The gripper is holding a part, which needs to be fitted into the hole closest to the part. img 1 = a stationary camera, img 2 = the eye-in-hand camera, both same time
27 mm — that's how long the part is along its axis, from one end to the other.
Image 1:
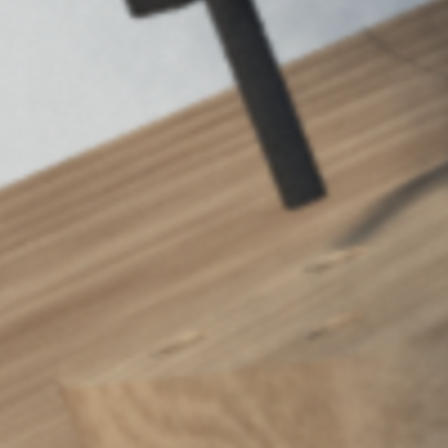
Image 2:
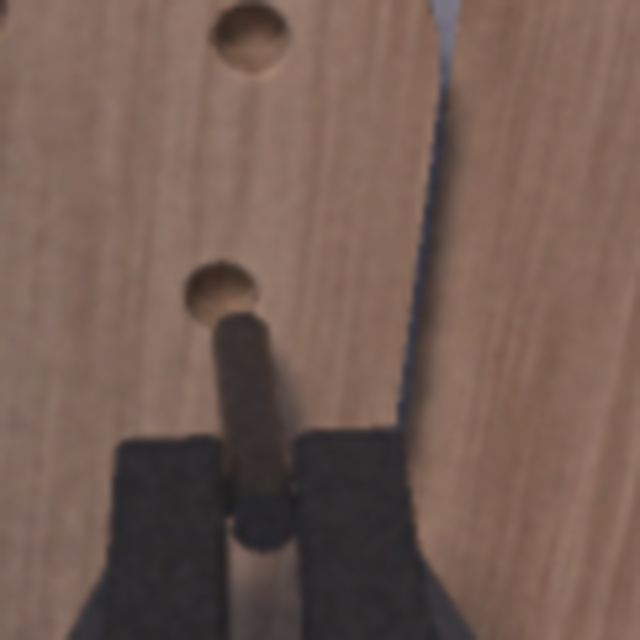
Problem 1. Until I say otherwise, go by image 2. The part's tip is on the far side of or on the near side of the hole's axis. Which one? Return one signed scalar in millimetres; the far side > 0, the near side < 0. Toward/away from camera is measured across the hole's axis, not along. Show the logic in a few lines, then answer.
Image 2: tip at (240, 338), hole at (221, 300)
Image 1: tip at (307, 202), hole at (335, 259)
Let g be the gap along the axis, d the offset away from image 2's camera, and s the offset to the right in image 2
s ≈ 1.4 mm
In image 2 it looks 2.8 mm out along the axis: 0.42 g + 0.91 d - 0.01 s = 2.8
In image 1 it looks 5.9 mm out along the axis: 0.98 g + 0.13 d + 0.12 s = 5.9
Solving: g = 5.8 mm, d = 0.4 mm
Answer: +0.4
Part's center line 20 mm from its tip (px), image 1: (229, 1)
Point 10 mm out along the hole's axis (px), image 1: (299, 159)
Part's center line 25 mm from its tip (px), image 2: (262, 509)
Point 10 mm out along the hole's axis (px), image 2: (222, 358)
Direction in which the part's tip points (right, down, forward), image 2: [-0.08, -0.24, 0.97]
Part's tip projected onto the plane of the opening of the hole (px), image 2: (240, 305)
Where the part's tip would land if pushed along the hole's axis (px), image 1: (327, 259)
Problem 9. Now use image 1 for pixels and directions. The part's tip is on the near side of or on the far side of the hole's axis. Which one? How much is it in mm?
Far side, 1.3 mm
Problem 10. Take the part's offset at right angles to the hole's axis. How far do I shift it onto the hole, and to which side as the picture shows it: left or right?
0.7 mm to the right
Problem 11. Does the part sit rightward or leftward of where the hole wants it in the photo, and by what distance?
Leftward, 0.7 mm
